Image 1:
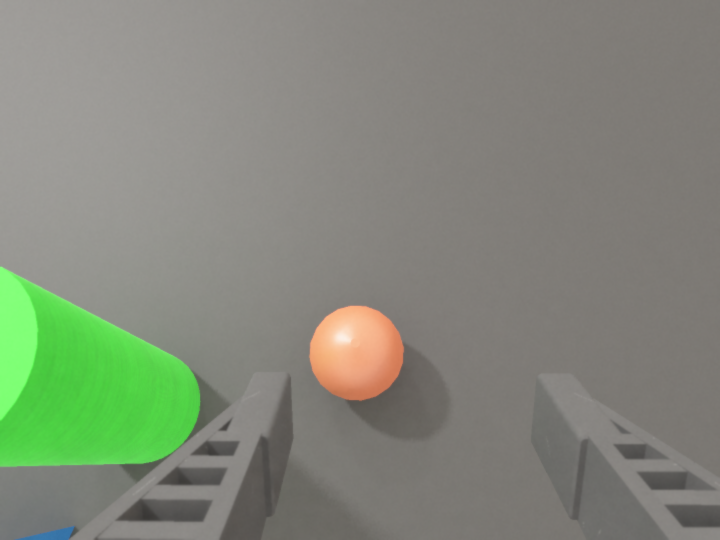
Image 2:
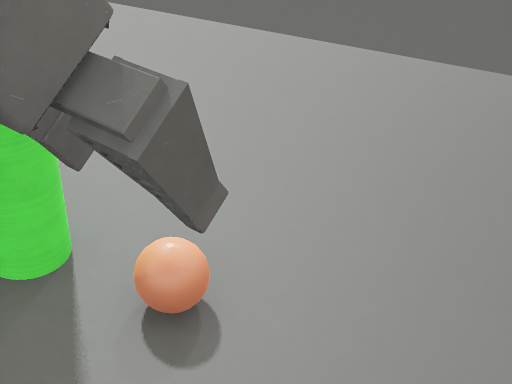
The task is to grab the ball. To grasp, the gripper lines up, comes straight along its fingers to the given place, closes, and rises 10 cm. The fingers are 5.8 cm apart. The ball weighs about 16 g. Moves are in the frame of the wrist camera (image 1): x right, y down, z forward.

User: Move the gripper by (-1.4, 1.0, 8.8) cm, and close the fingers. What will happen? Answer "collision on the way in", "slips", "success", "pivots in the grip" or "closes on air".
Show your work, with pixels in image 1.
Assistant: Open fingertips: (286, 376) and (428, 376)
Their height above the table: 1.1 cm
Way in: clear.
The fingers overlap it by 2.0 cm from their tips.
Width at the pads: 3.6 cm
Once gripped, the pads press on it about 10° from head-on.
Weight: about 16 g
Center of mass: (356, 352)
The pads can hold that.
Answer: success

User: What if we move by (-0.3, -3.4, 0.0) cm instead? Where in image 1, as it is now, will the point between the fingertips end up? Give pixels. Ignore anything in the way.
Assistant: (400, 265)

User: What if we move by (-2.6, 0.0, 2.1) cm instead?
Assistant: (311, 388)

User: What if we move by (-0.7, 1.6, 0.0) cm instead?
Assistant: (382, 474)

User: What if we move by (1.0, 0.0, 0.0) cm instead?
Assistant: (455, 408)

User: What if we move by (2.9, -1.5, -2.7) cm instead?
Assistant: (577, 366)

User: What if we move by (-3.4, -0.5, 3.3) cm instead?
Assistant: (290, 362)

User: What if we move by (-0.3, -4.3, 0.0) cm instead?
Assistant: (399, 231)

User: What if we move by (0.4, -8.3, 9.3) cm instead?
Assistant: (399, 151)
